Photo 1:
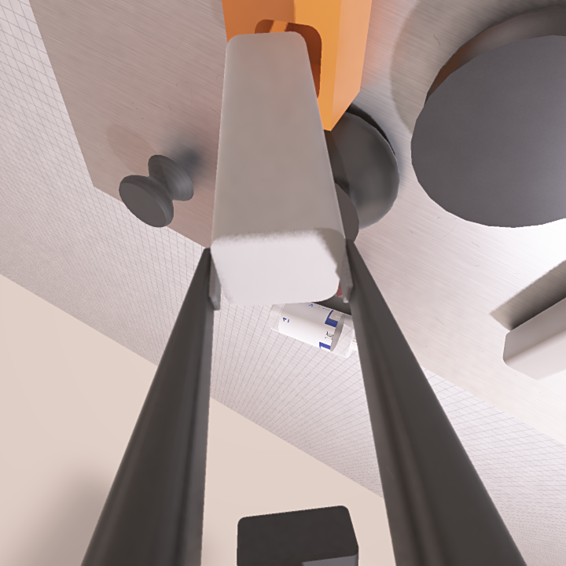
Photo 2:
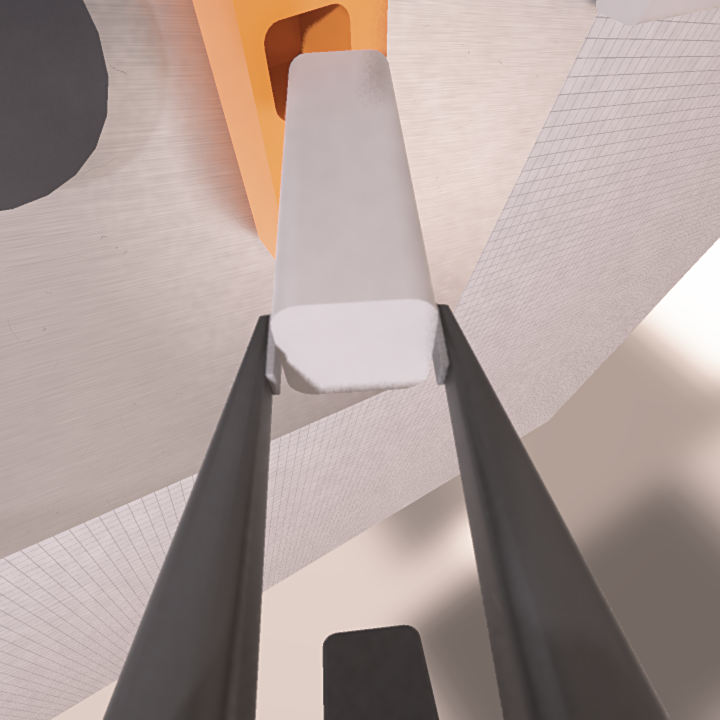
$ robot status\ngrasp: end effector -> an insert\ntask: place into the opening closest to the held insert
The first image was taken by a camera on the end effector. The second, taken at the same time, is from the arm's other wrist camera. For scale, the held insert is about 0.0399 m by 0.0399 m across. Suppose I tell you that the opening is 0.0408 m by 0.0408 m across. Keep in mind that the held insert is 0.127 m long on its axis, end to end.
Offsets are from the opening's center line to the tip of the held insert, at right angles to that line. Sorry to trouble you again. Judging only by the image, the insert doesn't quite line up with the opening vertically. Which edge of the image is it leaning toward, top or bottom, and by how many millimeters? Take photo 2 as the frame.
Bottom, 4 mm

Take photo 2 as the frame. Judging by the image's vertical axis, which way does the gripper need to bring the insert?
Up

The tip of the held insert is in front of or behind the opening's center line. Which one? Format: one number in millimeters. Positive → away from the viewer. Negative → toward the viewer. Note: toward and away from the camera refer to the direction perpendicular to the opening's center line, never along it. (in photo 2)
2

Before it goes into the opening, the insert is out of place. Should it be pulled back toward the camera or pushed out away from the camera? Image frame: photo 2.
Pulled back

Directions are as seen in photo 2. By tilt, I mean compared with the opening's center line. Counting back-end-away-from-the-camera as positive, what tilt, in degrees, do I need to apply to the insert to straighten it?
22 degrees

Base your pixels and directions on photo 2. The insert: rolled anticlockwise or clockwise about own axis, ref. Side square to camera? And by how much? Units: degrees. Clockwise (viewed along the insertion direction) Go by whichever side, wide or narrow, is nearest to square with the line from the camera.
0 degrees

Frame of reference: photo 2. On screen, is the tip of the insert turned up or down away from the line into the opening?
up

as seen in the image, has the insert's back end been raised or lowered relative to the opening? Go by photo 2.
it's been lowered.

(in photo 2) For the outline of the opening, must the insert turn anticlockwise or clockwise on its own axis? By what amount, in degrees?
1 degree anticlockwise
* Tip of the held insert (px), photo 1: [267, 76]
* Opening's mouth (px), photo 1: [287, 63]
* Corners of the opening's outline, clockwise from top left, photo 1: [253, 17], [322, 27], [318, 105], [259, 93]
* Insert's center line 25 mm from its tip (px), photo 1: [269, 101]
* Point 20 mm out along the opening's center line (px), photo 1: [271, 78]
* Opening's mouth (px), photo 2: [311, 66]
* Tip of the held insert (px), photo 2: [341, 104]
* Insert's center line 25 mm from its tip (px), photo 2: [343, 137]
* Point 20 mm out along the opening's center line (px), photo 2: [335, 86]
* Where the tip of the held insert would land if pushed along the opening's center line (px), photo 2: [310, 77]
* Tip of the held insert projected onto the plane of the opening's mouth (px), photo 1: [289, 55]

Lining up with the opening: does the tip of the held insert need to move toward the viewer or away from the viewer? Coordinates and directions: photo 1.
Away

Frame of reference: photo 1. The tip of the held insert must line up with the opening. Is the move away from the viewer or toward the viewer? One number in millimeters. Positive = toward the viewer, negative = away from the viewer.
-4
